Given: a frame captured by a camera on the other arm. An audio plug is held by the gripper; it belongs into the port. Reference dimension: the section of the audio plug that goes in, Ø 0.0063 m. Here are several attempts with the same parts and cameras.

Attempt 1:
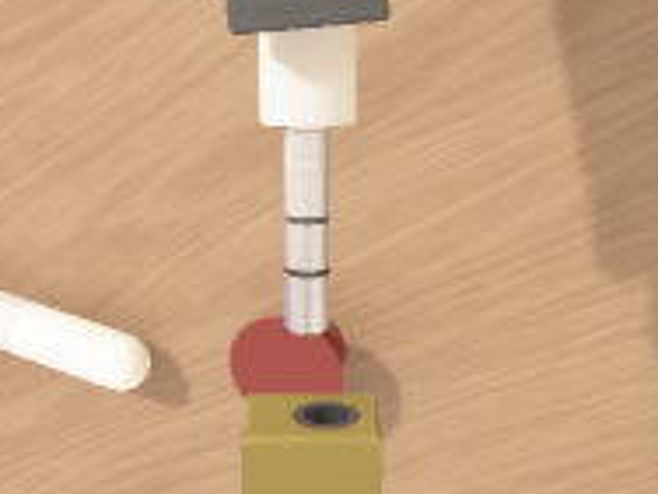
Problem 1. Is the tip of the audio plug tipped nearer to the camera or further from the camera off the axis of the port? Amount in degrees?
0°

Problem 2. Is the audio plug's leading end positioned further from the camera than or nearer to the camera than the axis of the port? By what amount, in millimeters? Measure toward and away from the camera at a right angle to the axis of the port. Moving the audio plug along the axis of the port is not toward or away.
5 mm further

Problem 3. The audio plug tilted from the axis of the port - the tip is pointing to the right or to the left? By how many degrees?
0°
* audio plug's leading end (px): (307, 331)

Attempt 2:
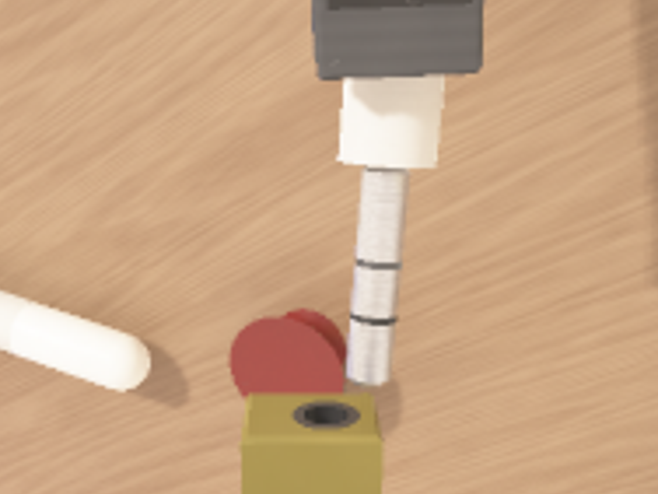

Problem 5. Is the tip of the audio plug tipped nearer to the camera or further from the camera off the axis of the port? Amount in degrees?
5° nearer

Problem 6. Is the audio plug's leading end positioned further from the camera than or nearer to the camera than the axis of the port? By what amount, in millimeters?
4 mm nearer

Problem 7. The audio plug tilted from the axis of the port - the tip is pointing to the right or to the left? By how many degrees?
4° left
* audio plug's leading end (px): (368, 382)
